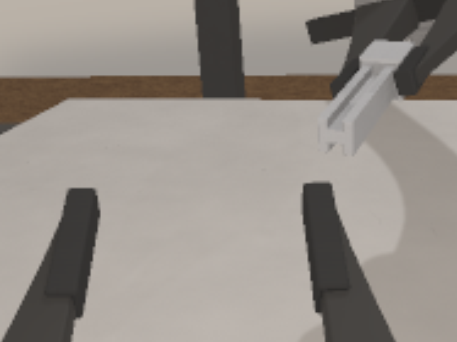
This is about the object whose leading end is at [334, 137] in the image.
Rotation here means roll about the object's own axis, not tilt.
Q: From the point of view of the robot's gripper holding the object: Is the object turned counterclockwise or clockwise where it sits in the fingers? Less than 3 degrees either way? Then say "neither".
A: Counterclockwise
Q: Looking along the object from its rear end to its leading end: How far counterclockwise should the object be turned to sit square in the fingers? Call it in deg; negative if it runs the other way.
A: -15
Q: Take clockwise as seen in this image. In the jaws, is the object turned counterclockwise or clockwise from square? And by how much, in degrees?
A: Clockwise, 15 degrees
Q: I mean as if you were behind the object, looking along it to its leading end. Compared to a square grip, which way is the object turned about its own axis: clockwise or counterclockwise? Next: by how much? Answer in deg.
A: Counterclockwise, 15 degrees
